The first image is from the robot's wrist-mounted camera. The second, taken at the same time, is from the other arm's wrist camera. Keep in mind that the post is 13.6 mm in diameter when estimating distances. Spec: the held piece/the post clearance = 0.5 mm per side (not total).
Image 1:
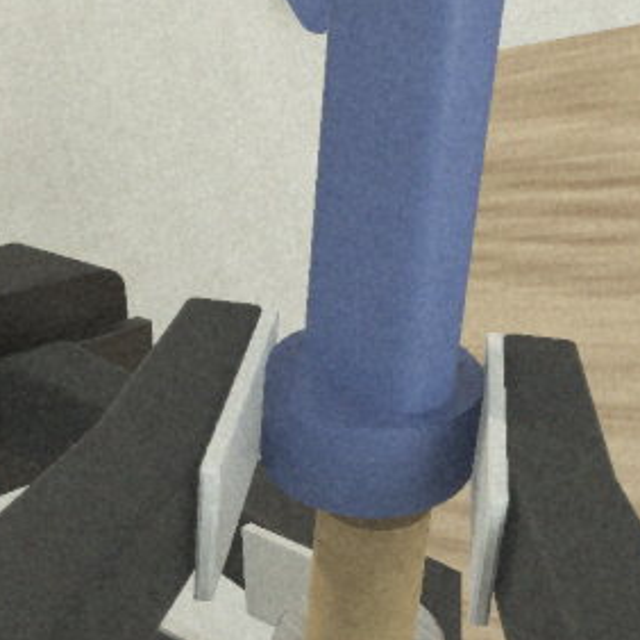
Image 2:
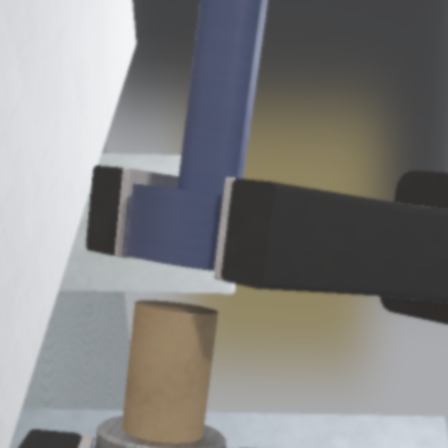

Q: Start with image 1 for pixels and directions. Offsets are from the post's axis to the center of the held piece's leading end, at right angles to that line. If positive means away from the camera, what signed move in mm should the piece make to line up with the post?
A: +2.7 mm

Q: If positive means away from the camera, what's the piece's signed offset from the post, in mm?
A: -2.7 mm

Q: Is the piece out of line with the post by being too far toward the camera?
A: Yes

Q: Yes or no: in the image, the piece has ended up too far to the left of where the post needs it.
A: Yes

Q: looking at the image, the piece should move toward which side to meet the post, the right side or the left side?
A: the right side

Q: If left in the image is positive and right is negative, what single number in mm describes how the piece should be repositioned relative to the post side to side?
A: -1.4 mm
